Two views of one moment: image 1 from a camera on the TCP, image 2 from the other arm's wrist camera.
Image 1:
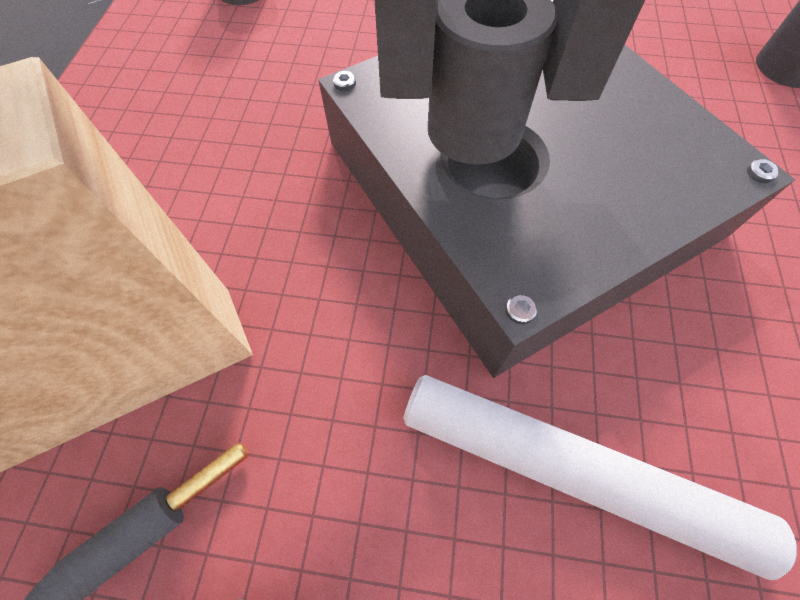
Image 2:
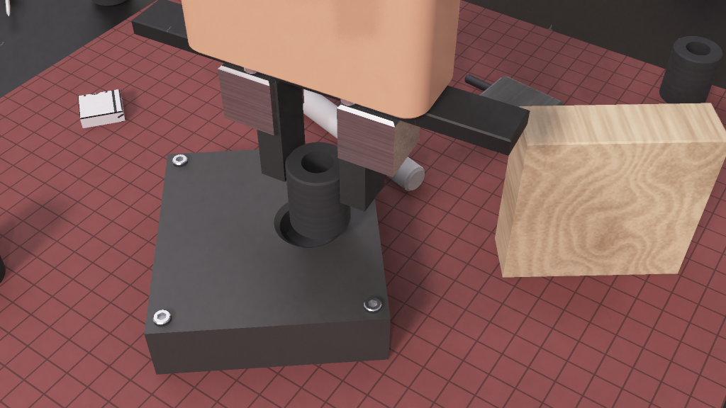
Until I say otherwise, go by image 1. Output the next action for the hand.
Move the gripped part 6 mm right and 1 mm to the near side. Then push it straight in.
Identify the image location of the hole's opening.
(494, 155)
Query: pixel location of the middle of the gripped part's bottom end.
(474, 128)
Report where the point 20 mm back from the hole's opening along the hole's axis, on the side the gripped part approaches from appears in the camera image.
(512, 84)
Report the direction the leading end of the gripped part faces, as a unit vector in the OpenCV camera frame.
[0.01, 0.44, 0.90]
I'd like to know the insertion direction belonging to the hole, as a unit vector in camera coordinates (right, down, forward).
[0.01, 0.43, 0.90]
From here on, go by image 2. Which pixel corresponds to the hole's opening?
(309, 221)
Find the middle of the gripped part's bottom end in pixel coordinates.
(320, 216)
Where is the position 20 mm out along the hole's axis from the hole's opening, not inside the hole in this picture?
(307, 182)
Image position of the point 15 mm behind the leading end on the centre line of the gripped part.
(318, 187)
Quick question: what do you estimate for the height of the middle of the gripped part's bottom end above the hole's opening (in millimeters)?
7
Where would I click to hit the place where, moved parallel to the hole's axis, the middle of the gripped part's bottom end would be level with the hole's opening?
(320, 229)
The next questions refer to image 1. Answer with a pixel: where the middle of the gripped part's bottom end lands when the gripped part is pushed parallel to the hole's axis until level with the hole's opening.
(470, 149)
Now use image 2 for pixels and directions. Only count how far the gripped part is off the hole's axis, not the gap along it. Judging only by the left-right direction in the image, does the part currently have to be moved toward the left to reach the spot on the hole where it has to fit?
Yes
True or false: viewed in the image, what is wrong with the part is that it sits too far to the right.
True
